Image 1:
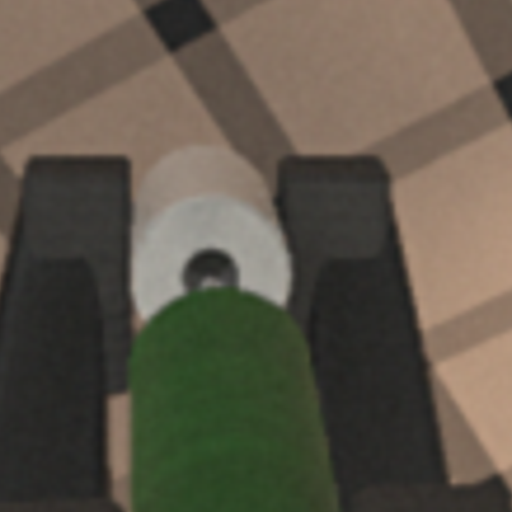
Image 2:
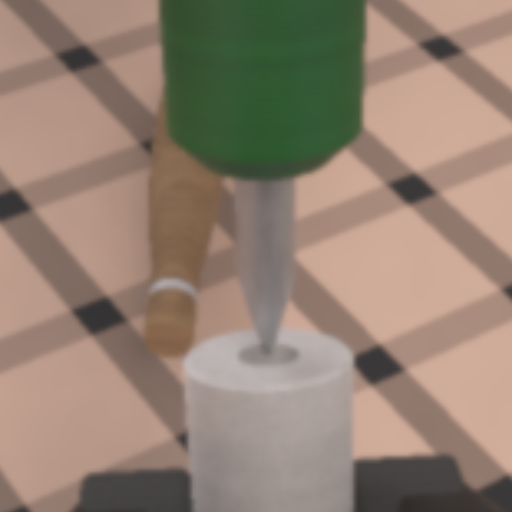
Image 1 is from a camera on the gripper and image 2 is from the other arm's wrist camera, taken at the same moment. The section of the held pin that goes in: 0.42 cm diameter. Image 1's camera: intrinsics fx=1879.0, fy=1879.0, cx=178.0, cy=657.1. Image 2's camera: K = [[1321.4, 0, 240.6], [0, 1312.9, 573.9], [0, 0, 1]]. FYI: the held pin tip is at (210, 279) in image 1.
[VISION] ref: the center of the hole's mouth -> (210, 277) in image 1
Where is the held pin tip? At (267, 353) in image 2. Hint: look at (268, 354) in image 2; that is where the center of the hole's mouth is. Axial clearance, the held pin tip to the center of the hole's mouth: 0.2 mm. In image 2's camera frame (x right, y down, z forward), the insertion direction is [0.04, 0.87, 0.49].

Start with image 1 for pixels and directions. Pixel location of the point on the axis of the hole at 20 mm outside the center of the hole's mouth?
(219, 342)
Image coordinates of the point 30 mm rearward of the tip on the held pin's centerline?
(227, 452)
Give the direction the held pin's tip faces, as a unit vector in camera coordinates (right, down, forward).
[-0.02, -0.55, 0.83]
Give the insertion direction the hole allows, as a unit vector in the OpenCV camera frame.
[-0.01, -0.41, 0.91]
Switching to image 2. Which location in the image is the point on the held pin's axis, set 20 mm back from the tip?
(263, 84)
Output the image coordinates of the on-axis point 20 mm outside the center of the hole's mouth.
(258, 75)
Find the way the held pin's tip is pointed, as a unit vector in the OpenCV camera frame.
[0.03, 0.78, 0.62]
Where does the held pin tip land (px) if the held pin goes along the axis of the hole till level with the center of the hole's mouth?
(267, 355)
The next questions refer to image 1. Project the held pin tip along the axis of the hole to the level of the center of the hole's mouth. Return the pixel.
(210, 279)
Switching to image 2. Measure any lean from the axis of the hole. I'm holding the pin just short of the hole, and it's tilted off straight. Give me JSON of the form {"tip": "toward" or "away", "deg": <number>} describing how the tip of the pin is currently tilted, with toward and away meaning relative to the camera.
{"tip": "away", "deg": 9}
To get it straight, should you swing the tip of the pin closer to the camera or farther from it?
closer
